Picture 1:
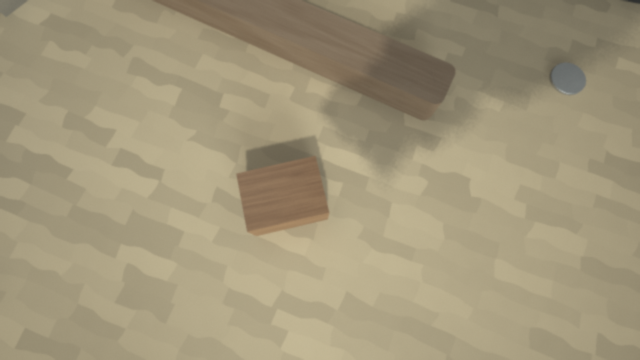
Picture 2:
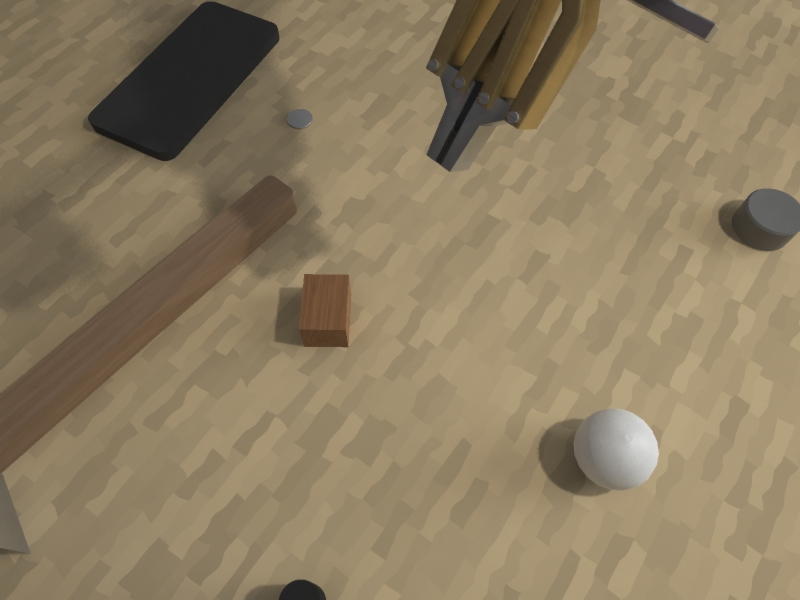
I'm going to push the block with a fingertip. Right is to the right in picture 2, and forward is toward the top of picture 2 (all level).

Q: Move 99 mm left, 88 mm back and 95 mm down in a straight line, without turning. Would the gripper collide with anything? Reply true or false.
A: false
